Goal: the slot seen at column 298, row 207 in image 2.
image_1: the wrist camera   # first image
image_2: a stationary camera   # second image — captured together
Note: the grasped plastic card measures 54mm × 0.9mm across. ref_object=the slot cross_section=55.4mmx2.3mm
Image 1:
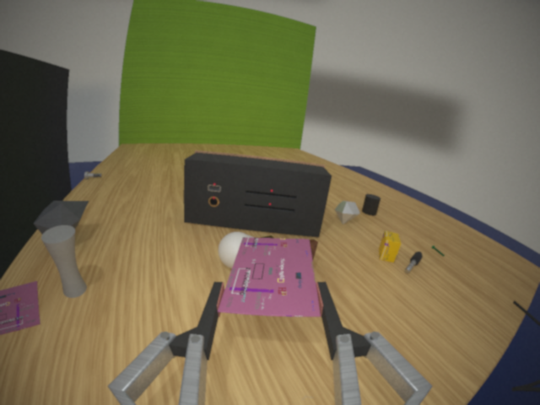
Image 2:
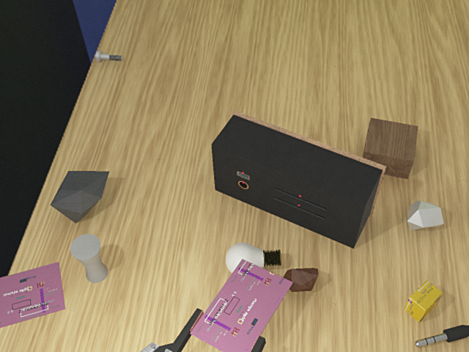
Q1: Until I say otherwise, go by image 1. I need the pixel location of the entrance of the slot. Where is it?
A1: (269, 207)
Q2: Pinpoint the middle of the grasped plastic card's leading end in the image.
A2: (275, 238)
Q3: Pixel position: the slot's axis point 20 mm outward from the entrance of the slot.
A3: (269, 215)
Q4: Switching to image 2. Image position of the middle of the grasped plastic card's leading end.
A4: (267, 270)
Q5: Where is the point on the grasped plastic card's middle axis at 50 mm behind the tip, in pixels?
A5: (238, 313)
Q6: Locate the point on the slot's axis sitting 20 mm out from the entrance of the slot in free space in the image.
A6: (290, 222)
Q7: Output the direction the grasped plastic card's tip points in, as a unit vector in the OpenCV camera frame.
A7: [0.53, -0.67, 0.51]
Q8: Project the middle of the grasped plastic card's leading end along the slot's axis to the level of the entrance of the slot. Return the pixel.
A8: (303, 206)
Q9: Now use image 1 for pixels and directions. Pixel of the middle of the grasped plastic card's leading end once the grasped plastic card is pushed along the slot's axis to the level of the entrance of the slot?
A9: (274, 203)
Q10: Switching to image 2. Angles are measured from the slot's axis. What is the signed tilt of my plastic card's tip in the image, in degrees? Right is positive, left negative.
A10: 4°
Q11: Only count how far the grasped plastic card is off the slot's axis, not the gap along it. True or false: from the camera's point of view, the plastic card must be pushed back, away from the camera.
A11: True
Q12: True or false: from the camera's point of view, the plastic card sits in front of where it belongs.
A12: True
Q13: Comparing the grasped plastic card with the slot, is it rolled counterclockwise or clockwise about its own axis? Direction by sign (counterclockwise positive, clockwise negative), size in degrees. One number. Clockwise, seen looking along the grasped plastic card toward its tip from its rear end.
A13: 7
